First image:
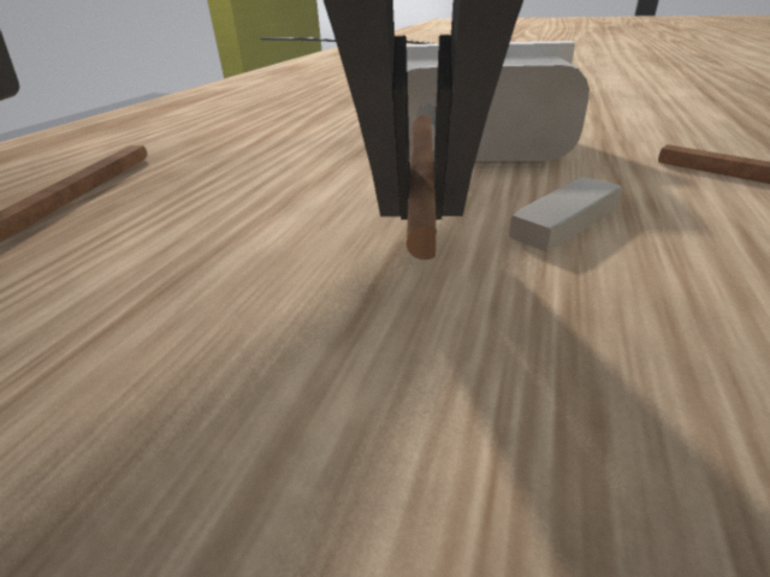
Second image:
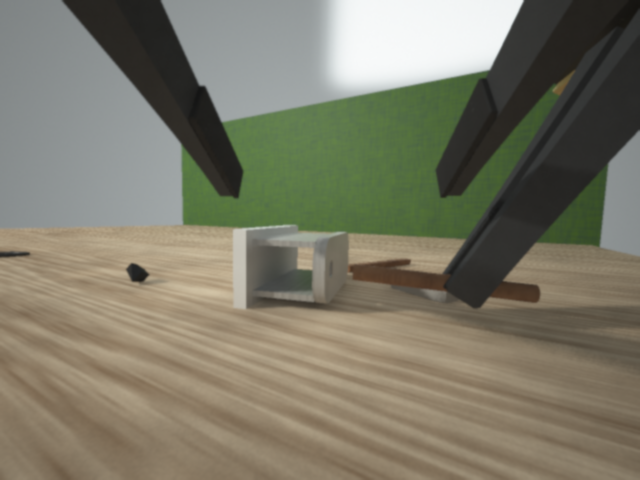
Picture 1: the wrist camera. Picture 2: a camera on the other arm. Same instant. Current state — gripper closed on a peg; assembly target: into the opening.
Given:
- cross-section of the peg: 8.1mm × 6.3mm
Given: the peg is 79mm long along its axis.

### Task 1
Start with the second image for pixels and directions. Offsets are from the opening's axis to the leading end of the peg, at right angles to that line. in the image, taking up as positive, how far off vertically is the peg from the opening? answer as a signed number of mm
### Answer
-1 mm

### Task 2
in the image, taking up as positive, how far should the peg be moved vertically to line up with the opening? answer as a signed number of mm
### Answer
+1 mm

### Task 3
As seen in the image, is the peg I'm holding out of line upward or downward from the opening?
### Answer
downward

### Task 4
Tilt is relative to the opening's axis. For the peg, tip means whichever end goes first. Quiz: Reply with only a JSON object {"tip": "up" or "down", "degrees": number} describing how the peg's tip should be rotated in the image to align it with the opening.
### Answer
{"tip": "down", "degrees": 3}

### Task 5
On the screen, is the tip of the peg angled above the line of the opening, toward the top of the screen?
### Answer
Yes

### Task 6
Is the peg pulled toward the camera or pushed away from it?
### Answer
pulled
